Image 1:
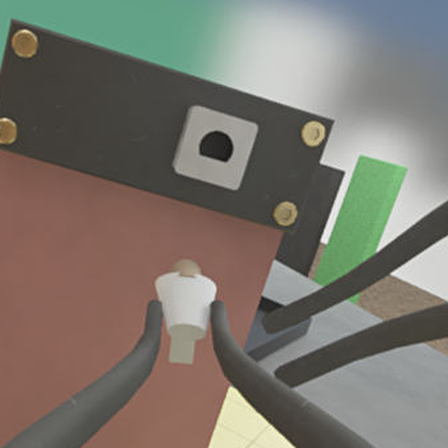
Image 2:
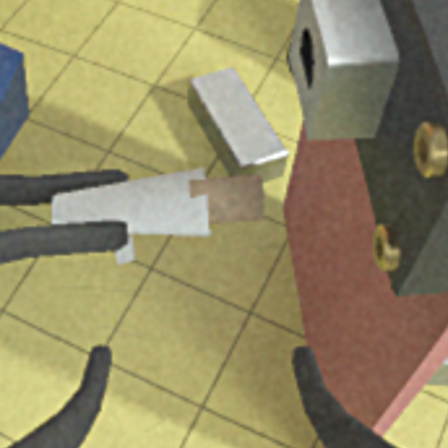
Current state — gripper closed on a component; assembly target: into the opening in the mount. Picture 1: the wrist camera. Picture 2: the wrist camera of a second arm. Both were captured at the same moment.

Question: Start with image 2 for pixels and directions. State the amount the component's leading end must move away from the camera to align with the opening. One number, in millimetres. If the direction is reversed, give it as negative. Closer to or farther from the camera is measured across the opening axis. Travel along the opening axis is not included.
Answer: -26.5
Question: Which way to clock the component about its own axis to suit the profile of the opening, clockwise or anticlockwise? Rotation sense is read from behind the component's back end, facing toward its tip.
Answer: clockwise
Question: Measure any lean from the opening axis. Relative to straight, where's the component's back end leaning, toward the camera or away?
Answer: It's leaning away from the camera.
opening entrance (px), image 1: [216, 148]
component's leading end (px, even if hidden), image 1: [185, 273]
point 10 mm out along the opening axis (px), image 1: [221, 151]
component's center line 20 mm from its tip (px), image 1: [185, 300]
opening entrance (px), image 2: [306, 58]
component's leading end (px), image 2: [262, 197]
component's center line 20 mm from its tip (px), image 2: [154, 205]
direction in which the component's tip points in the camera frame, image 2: [1.00, -0.07, -0.03]
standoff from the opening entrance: 3.3 mm
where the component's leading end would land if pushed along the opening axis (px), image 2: [280, 196]
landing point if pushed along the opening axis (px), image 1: [184, 270]
